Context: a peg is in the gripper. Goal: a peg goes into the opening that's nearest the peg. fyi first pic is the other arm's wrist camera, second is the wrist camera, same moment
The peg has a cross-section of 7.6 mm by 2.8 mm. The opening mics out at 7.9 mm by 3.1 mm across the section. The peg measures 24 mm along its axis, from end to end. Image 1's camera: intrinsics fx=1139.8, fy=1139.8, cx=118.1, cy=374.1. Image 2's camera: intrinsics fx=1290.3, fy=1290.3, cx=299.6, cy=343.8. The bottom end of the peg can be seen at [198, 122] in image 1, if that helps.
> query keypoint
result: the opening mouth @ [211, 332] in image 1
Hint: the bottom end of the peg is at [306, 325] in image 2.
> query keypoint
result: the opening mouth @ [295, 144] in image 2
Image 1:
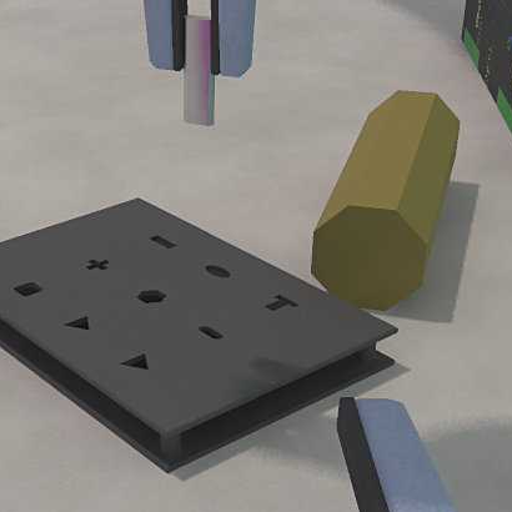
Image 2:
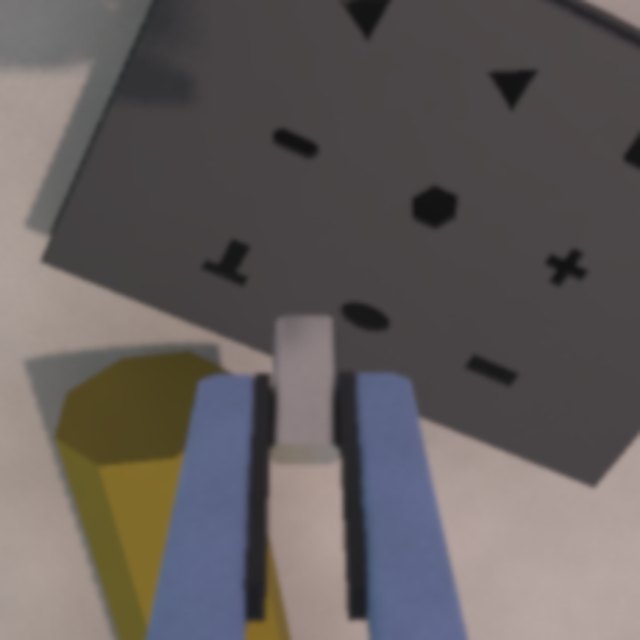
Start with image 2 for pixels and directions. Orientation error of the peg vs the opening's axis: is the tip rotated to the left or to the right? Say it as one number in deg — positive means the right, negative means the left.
0.0
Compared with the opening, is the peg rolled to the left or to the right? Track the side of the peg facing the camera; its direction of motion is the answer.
Left
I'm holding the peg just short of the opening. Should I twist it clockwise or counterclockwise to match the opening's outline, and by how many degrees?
Clockwise, 26.9 degrees.
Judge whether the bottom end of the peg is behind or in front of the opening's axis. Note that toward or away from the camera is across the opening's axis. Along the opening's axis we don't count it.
In front
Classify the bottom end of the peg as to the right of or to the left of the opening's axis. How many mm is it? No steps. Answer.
Right, 2.1 mm
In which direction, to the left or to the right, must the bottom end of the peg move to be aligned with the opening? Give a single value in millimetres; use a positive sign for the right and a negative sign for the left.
-2.1
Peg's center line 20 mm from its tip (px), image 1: [199, 37]
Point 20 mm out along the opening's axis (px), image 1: [212, 264]
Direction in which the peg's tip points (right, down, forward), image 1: [0.03, 0.85, 0.53]
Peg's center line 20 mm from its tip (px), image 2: [304, 428]
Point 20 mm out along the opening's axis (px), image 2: [293, 203]
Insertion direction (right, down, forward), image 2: [0.01, -0.57, 0.82]
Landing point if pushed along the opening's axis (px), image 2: [309, 119]
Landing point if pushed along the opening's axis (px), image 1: [196, 337]
